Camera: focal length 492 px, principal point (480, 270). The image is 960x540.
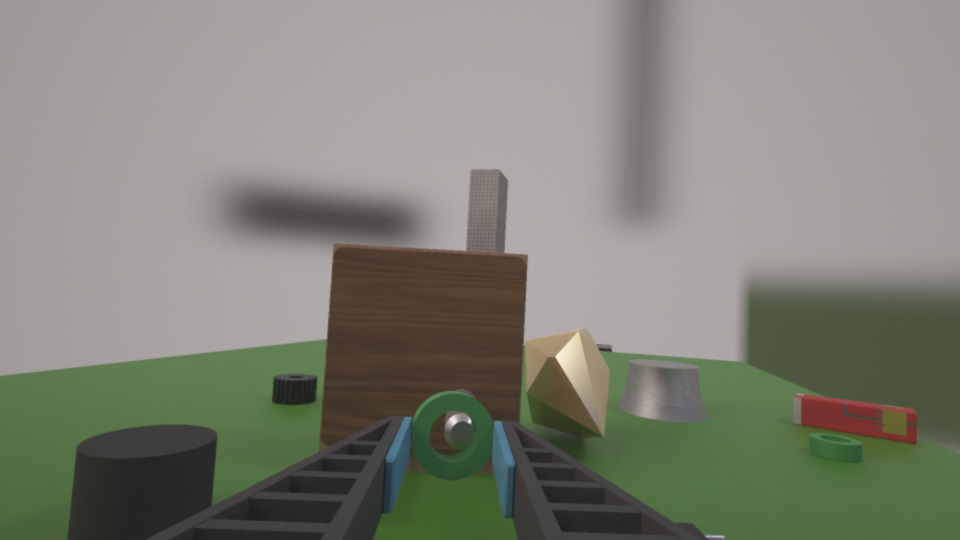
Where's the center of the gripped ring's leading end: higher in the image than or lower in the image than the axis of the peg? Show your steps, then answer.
Leading end at (450, 431), peg at (462, 433)
Gap along the axis ≈ 11.7 mm
Pushed straight on, it lands at (450, 421)
Its miss has a component of 12.3 px toward the top of the picture
Scale that way ≈ 3.24 px/mm
Offset = 12.3 / 3.24 = 3.8 mm
Final answer: Higher
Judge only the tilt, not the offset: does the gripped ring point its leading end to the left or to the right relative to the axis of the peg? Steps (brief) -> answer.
Leading end at (450, 431)
10 mm back along its center line: (454, 437)
If it were straight, that would be at (449, 441)
The difference has a component of 4.9 px to the right
At about 3.7 px/mm, that's 4.9 / 3.7 = 1.3 mm
Its tail end leans asin(1.3 / 10) = 7° that way, so its leading end points to the left
Final answer: Left
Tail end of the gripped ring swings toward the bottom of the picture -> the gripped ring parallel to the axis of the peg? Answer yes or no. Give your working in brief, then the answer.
Leading end at (450, 431)
10 mm back along its center line: (454, 437)
If it were straight, that would be at (449, 441)
The difference has a component of 3.8 px toward the top of the picture
At about 3.77 px/mm, that's 3.8 / 3.77 = 1.0 mm
Its tail end leans asin(1.0 / 10) = 6° that way, so its leading end points toward the bottom of the picture
Final answer: Yes
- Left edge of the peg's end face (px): (450, 433)
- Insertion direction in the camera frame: [-0.04, 0.06, 1.00]
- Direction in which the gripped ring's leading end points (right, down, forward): [-0.17, 0.16, 0.97]
